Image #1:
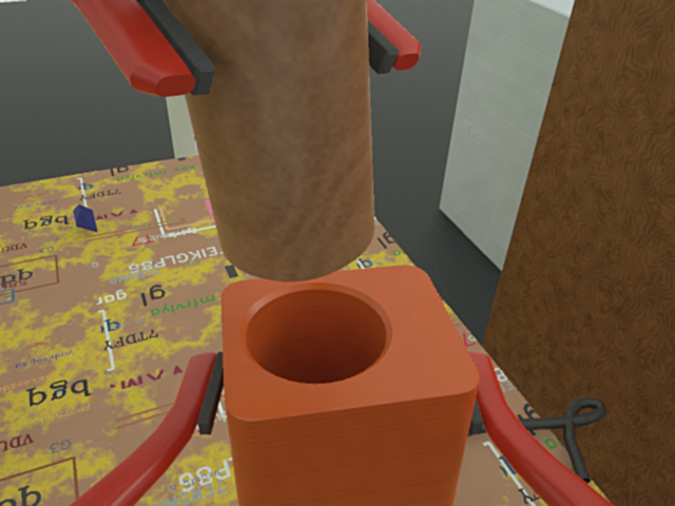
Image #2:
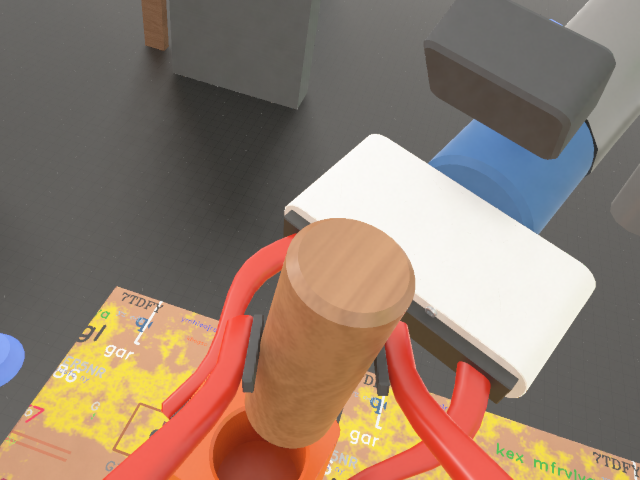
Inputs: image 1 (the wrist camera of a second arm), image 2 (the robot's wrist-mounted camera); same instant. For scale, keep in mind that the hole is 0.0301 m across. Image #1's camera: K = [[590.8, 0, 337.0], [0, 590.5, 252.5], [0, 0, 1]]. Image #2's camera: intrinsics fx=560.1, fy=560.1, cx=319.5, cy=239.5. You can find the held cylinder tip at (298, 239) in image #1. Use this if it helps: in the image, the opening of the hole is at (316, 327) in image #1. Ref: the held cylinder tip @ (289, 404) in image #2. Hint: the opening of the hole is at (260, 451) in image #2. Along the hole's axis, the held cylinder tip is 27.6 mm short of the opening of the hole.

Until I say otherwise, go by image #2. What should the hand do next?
Swing the held cylinder's rear end 6 deg left, pivoting on its tip. Move the held cylinder 7.0 mm left and 5.2 mm to the near side. Then push it straight in.
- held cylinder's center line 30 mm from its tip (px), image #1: (276, 72)
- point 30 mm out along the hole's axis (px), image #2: (263, 415)
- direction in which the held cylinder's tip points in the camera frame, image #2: [-0.22, 0.62, 0.76]
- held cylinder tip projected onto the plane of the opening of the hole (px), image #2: (283, 437)
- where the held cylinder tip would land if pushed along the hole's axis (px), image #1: (301, 355)
